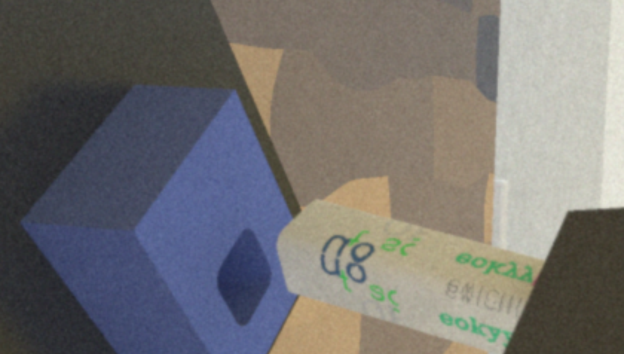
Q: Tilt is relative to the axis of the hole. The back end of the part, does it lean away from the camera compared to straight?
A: No
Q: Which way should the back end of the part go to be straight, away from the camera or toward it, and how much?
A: Away from the camera, 5 degrees.
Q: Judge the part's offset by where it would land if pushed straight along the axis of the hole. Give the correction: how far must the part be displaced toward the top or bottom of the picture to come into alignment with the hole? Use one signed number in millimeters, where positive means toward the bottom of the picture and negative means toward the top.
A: +5 mm
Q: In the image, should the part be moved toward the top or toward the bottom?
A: Bottom
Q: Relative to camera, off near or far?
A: Near
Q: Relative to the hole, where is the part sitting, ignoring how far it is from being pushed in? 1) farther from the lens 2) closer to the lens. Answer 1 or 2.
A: 2
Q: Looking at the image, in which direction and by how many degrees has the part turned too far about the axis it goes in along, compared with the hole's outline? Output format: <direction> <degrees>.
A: clockwise 8
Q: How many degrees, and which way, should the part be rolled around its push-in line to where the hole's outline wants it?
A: 8° counterclockwise.
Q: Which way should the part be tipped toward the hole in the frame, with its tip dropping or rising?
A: dropping
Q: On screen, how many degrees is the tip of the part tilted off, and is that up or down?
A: 10°, up
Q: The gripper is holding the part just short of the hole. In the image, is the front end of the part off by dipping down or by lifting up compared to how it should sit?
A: up
